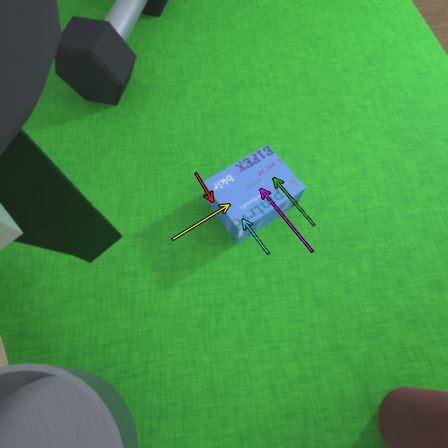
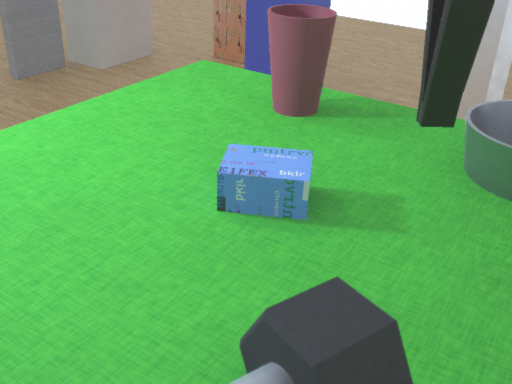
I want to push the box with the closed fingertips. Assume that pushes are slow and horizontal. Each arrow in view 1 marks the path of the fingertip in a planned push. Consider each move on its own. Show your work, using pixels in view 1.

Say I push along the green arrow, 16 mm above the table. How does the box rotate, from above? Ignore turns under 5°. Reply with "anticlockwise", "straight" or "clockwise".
Center of mass: [252, 194]
Path: [313, 224] to [274, 178]
Looking along the push, its line passes 23 mm right of the center of mass.
Pushing on the right turns it counterclockwise.
Answer: anticlockwise

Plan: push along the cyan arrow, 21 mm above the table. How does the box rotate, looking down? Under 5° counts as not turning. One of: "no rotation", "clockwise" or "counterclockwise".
Center of mass: [252, 194]
Path: [268, 253] to [243, 220]
Looking along the push, its line passes 22 mm left of the center of mass.
Pushing on the left turns it clockwise.
Answer: clockwise
